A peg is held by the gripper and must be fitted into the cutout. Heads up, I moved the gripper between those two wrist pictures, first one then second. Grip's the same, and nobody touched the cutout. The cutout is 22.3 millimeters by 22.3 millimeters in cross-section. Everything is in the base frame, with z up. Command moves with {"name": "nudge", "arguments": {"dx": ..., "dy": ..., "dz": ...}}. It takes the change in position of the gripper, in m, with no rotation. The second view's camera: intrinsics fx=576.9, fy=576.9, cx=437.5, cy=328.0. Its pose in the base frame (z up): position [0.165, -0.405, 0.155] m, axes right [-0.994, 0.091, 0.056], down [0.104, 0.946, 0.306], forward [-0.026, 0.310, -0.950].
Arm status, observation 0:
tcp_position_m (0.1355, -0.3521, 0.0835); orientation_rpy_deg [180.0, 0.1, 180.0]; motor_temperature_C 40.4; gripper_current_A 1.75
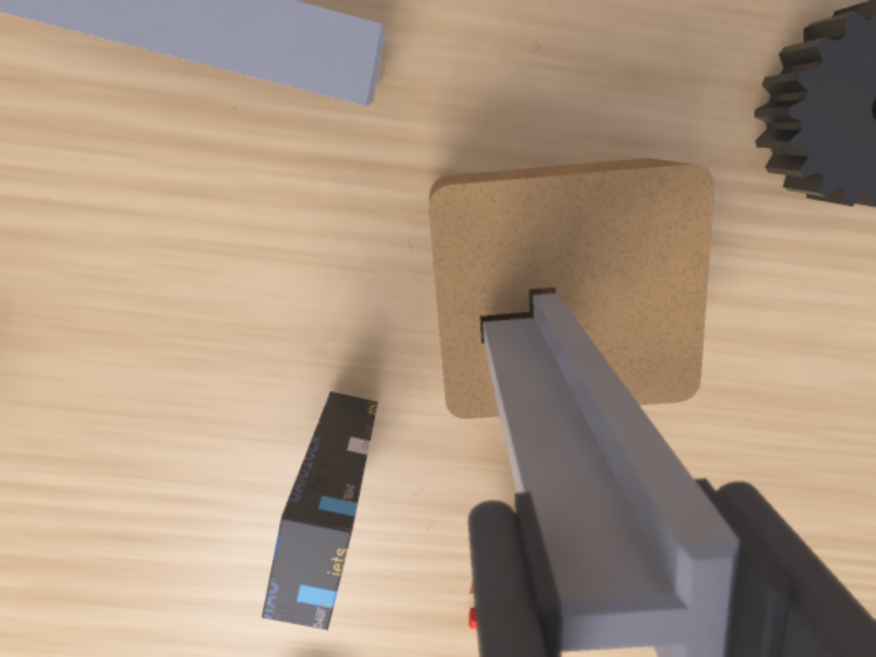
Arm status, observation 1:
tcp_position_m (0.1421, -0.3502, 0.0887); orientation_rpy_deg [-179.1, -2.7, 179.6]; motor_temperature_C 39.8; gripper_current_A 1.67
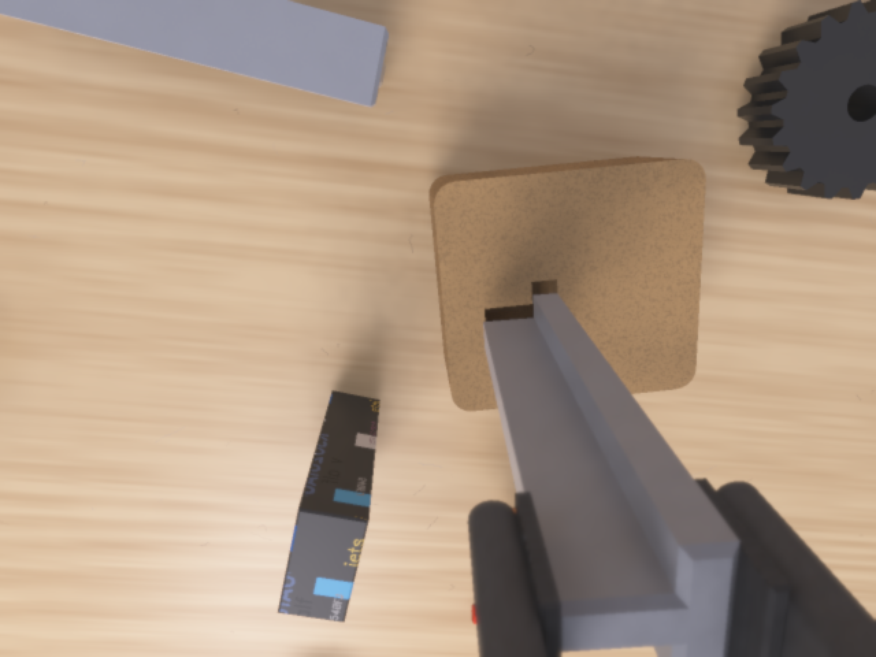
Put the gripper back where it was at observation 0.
{"name": "nudge", "arguments": {"dx": -0.0066, "dy": -0.0019, "dz": -0.0052}}
